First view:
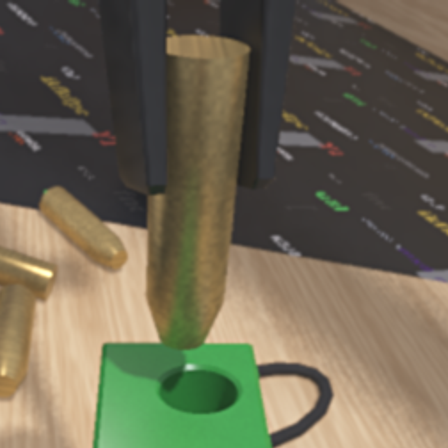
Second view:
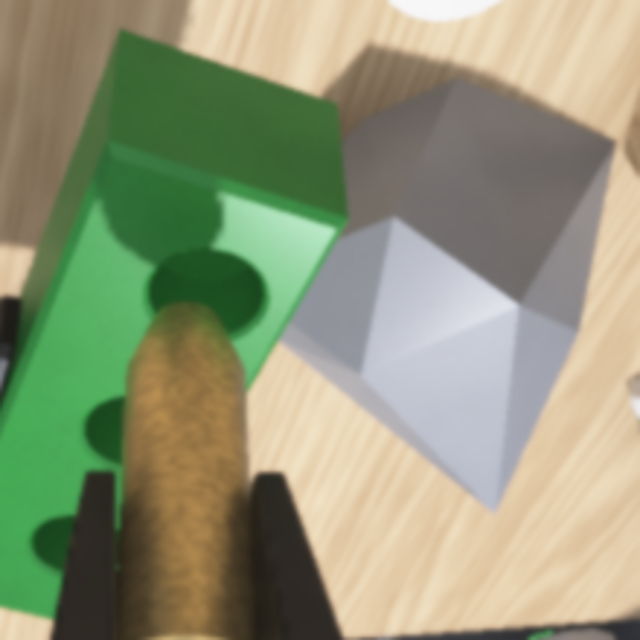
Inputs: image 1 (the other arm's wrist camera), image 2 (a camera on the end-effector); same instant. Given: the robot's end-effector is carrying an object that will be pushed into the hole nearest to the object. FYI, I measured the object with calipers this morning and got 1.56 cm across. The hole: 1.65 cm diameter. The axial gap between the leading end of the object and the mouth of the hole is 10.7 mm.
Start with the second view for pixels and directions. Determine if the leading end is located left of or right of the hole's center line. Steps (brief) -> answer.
Leading end at [185, 329], hole at [205, 298]
Gap along the axis ≈ 10.7 mm
Pushed straight in, it lands at [187, 277]
Its miss has a component of 18.8 px left
Scale that way ≈ 7.11 px/mm
Offset = 18.8 / 7.11 = 2.6 mm
=> Left
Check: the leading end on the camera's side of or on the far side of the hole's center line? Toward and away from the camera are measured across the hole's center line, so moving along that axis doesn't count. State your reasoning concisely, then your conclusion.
The second view: leading end at [185, 329], hole at [205, 298]
The first view: leading end at [182, 337], hole at [198, 388]
Let g be the gap along the axis, d the offset away from the second view's camera, and s the offset to the right in the second view
s ≈ -2.6 mm
In the second view it looks 4.2 mm out along the axis: 0.65 g + 0.76 d + 0.01 s = 4.2
In the first view it looks 10.1 mm out along the axis: 0.82 g - 0.52 d + 0.23 s = 10.1
Solving: g = 10.7 mm, d = -3.6 mm
=> Camera's side
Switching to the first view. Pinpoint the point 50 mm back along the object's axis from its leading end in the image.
[199, 77]
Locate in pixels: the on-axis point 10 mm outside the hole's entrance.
[200, 347]
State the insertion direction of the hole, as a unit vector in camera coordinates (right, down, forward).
[-0.01, 0.79, 0.61]
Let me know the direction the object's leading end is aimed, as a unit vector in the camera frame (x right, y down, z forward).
[-0.03, 0.80, 0.61]
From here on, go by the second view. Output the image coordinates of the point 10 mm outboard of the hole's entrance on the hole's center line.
[204, 346]
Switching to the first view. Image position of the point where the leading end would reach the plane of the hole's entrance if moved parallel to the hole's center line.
[180, 381]
